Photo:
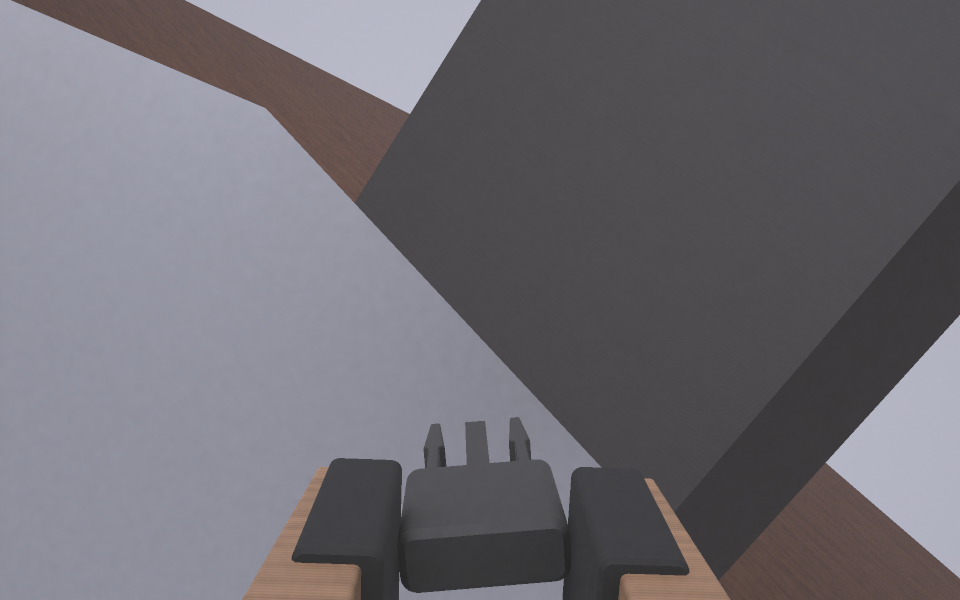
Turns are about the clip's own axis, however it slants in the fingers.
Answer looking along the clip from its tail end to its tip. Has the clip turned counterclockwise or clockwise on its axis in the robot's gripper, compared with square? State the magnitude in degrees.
Counterclockwise, 7°
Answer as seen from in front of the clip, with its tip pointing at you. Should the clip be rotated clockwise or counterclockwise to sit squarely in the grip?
Counterclockwise
